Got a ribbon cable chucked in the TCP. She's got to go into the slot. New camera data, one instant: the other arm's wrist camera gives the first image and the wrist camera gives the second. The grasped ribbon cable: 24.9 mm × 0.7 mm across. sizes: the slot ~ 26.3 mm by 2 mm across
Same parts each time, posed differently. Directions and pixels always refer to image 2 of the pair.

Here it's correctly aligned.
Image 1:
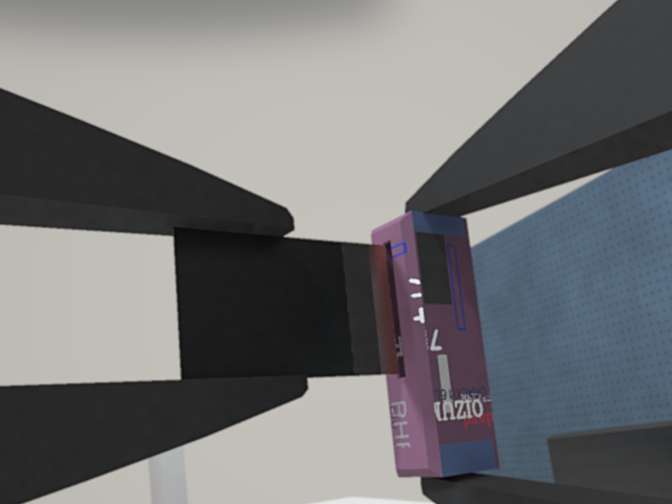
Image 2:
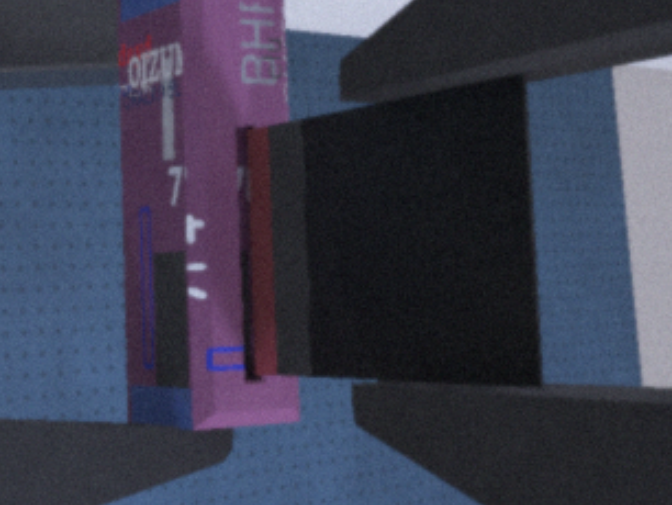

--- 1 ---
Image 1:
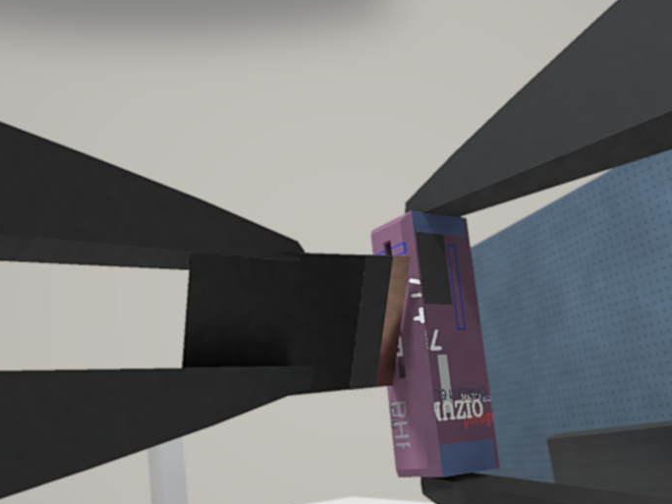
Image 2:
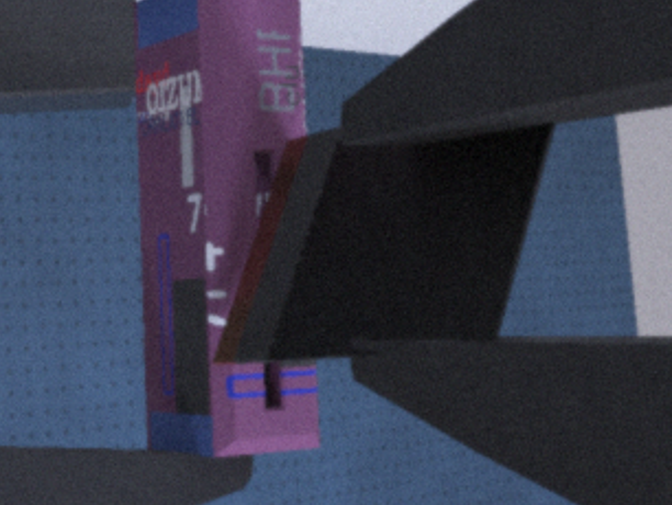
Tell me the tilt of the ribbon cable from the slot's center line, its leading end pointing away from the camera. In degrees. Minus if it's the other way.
0
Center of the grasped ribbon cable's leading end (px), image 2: [253, 250]
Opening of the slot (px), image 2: [269, 278]
